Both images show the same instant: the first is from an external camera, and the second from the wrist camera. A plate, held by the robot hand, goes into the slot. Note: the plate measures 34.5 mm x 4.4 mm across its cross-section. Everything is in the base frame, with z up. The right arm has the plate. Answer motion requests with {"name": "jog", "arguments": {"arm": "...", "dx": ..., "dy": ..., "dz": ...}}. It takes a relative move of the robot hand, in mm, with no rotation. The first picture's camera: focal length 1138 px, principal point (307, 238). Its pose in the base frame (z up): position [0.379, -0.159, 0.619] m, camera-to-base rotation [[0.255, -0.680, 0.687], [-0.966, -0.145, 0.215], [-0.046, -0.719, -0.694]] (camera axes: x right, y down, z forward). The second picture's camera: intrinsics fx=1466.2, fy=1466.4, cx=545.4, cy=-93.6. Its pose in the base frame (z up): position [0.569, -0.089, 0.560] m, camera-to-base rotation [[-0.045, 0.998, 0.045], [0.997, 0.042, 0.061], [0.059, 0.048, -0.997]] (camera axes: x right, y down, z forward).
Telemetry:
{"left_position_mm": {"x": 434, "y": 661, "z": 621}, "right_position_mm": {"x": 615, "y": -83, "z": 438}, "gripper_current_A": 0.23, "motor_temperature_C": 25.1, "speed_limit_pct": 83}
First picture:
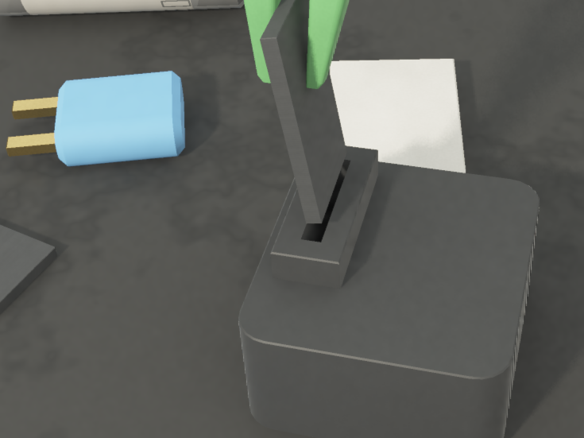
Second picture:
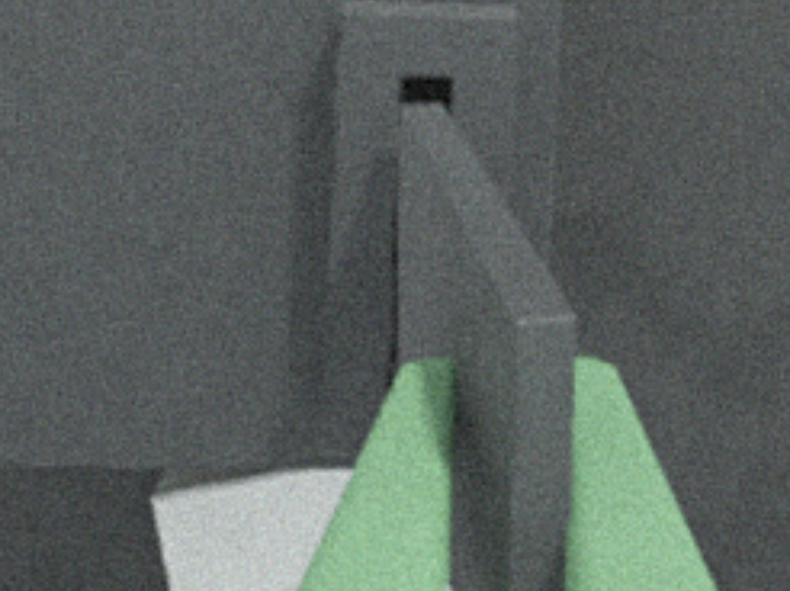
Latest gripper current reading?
0.23 A

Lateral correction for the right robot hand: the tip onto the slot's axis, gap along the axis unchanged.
{"name": "jog", "arguments": {"arm": "right", "dx": -2, "dy": 0, "dz": 0}}

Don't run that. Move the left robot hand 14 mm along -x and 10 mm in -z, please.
{"name": "jog", "arguments": {"arm": "left", "dx": -14, "dy": 0, "dz": -10}}
